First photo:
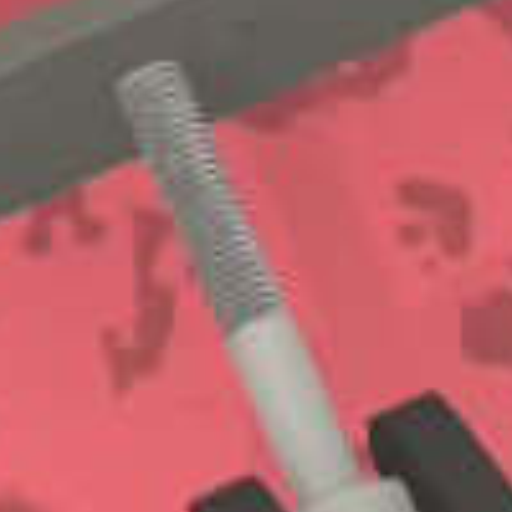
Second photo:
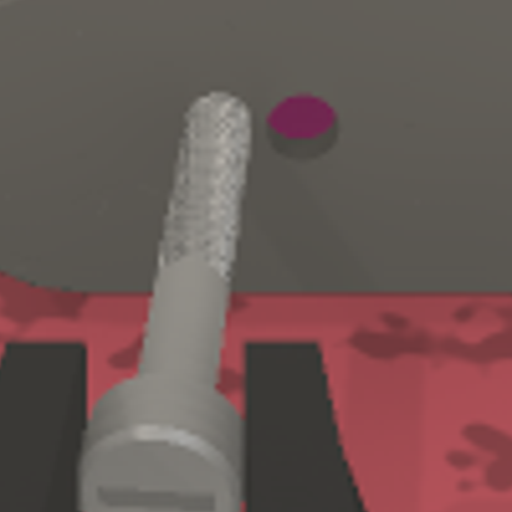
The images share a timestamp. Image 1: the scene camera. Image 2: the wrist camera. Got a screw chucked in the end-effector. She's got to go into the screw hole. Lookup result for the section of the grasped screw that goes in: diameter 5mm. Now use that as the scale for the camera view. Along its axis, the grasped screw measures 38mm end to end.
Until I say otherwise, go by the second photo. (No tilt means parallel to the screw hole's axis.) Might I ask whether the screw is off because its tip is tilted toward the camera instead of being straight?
Yes
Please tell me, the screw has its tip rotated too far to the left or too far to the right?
Too far to the right.
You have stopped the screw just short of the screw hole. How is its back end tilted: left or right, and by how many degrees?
Left, 5°
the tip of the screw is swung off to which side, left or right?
right
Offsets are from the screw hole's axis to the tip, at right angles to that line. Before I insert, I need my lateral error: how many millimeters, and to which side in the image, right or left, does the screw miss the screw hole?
6.2 mm, left
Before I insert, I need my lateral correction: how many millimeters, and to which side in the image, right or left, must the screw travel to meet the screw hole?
6.2 mm, right
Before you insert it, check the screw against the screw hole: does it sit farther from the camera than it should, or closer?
Closer
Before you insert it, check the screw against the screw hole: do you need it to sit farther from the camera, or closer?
Farther
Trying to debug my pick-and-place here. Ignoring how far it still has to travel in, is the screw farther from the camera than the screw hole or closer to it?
Closer
